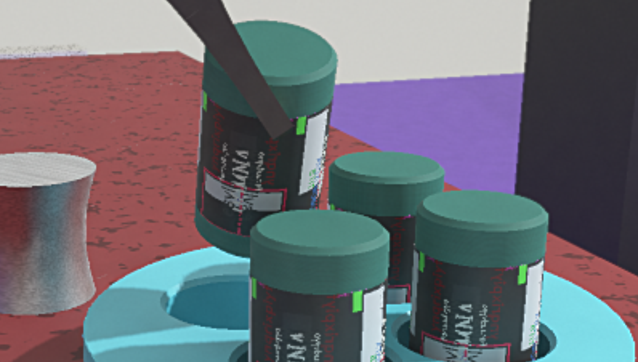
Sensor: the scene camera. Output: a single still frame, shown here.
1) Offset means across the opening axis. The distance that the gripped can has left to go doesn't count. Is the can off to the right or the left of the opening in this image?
The right
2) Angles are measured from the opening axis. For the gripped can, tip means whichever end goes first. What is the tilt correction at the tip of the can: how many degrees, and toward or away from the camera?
18° toward the camera
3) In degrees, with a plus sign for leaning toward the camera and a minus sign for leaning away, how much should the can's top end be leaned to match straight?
-18°
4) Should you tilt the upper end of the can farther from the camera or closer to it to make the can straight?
farther
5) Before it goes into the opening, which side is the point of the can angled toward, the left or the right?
It's angled toward the left.
